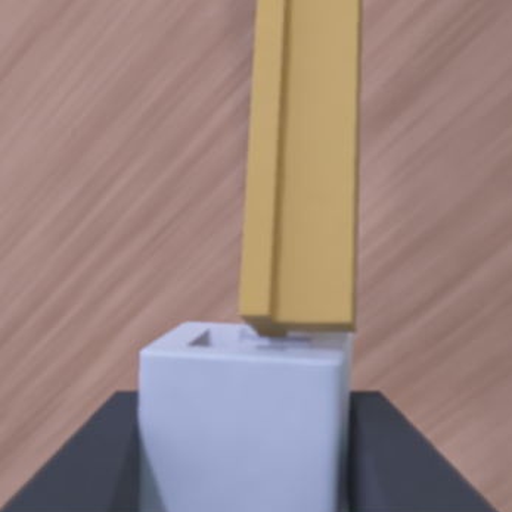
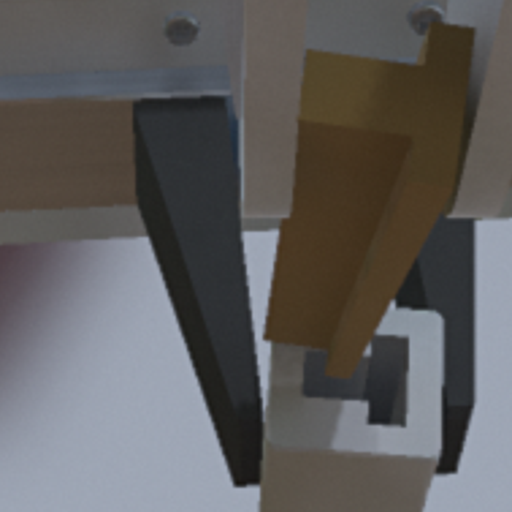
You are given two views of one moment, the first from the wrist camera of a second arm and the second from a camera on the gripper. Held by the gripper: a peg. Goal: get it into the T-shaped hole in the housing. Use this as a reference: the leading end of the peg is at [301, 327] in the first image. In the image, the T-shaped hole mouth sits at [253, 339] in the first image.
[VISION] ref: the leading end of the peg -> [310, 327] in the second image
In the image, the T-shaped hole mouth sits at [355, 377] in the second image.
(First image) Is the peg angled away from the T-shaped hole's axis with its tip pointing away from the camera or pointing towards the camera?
Towards

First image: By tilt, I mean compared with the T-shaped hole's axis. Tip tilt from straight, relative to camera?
21° toward the camera.

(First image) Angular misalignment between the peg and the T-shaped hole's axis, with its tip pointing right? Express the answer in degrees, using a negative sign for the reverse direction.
-1

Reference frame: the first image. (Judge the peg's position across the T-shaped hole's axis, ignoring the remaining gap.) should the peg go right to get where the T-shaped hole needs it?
no

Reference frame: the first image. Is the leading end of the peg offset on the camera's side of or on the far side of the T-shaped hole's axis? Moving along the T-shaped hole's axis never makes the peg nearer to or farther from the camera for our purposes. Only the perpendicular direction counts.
Camera's side

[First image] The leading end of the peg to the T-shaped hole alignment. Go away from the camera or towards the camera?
Away
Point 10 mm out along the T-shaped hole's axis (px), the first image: [255, 247]
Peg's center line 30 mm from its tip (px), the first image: [311, 66]
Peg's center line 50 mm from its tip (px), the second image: [348, 207]
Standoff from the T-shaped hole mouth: 2.4 mm
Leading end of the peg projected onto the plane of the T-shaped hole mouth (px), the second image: [309, 338]
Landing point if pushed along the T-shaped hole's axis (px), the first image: [300, 349]

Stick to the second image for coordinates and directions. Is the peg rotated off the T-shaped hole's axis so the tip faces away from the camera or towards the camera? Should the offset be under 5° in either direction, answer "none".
Away

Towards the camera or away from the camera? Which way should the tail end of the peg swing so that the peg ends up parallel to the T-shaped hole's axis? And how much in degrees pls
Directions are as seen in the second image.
Away, 21°
